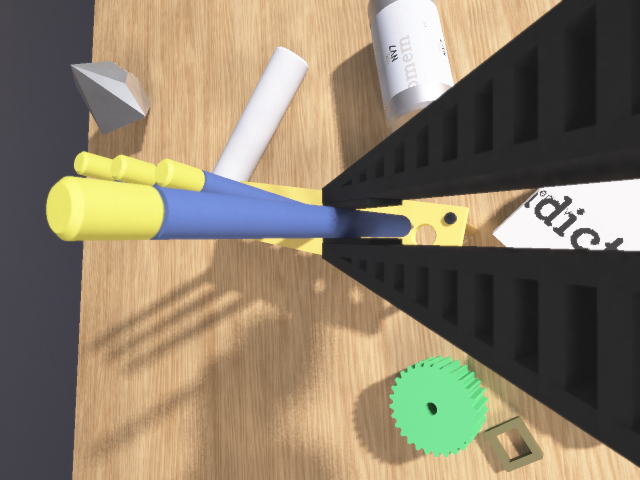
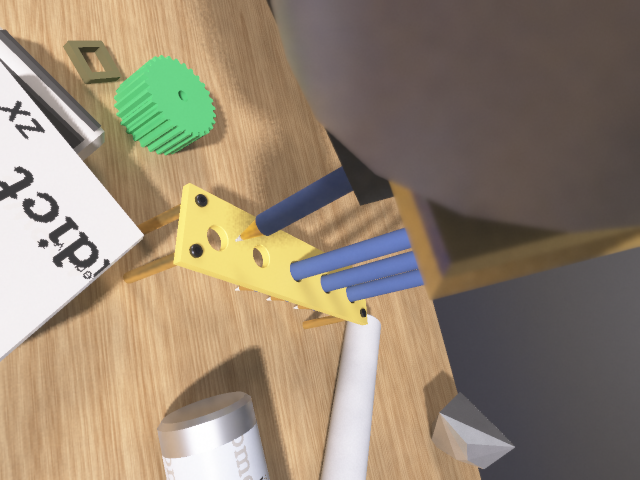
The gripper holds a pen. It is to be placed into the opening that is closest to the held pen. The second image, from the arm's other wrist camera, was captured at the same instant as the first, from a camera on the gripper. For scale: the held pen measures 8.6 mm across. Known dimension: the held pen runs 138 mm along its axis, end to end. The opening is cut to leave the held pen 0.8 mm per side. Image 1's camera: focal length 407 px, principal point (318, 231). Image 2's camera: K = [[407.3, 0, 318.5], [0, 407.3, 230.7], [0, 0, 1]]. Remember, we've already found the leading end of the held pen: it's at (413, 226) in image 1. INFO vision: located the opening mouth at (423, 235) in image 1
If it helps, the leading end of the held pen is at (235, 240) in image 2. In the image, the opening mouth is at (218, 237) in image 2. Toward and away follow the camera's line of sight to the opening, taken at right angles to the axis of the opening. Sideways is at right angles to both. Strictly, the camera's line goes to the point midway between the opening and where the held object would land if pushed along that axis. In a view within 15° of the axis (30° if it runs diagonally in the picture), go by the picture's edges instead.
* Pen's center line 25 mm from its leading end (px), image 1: (390, 225)
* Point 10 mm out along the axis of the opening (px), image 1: (415, 232)
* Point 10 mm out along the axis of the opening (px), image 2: (236, 230)
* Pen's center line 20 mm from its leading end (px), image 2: (274, 219)
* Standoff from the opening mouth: 7.3 mm
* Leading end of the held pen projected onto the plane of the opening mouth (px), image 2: (222, 245)
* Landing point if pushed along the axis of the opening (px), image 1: (419, 229)

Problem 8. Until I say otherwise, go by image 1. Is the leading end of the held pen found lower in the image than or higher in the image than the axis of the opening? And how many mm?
2.0 mm higher

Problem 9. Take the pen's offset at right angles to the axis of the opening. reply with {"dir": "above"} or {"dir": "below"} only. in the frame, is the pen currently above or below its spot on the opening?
{"dir": "above"}

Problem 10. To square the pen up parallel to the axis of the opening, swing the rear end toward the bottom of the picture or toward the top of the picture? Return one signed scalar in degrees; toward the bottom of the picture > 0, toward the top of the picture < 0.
-6

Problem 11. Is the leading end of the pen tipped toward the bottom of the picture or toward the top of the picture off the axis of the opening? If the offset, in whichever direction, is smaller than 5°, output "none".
Up

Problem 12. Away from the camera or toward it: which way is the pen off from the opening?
away

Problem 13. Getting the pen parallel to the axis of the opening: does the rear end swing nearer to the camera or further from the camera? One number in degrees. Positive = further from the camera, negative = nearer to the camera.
+3

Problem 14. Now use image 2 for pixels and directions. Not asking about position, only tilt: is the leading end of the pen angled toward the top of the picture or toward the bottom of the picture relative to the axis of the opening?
Down
